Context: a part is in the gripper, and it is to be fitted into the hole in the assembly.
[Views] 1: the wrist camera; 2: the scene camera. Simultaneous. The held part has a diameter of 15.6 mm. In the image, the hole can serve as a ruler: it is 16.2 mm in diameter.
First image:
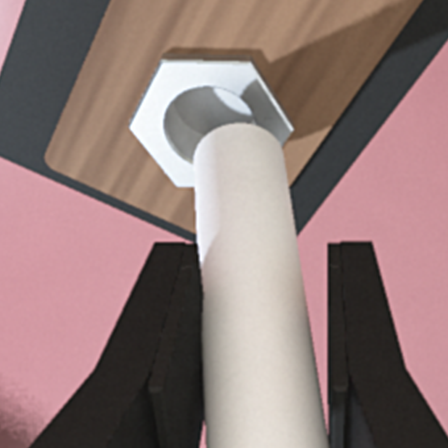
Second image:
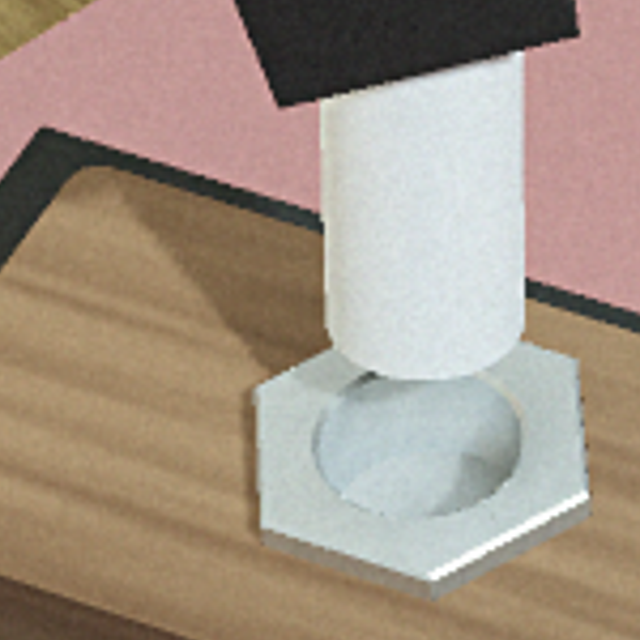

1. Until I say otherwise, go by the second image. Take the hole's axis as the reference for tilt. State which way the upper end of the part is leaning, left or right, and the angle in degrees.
Right, 4 degrees
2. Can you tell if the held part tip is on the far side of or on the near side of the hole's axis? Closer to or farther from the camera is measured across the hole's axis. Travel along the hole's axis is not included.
Far side
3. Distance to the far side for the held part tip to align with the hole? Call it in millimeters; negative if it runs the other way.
-5.5
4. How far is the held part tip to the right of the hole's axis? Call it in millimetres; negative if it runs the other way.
1.5
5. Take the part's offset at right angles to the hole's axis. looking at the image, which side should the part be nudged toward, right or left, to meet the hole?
left
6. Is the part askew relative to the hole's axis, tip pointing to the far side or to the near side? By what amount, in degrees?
7 deg to the near side
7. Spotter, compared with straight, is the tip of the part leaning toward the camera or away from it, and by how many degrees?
Toward the camera, 7°
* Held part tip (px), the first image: x=239, y=161
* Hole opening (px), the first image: x=210, y=129
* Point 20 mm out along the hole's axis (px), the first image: x=199, y=196
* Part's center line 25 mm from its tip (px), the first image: x=249, y=262
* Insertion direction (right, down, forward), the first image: [0.00, -0.72, 0.70]
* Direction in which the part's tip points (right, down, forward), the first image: [-0.12, -0.76, 0.64]
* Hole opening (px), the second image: x=420, y=438
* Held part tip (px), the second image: x=425, y=317
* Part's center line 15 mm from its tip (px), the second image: x=422, y=166
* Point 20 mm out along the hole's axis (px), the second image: x=399, y=261
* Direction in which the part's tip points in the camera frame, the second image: [-0.03, 0.75, 0.66]
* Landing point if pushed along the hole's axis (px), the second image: x=433, y=385
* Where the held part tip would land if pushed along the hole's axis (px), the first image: x=242, y=136
